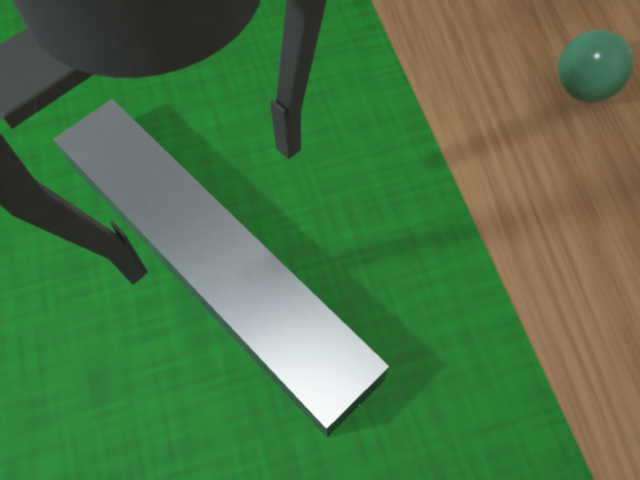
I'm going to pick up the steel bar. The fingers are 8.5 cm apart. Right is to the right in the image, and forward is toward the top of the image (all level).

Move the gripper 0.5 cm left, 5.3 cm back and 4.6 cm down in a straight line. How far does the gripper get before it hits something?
About 6.0 cm
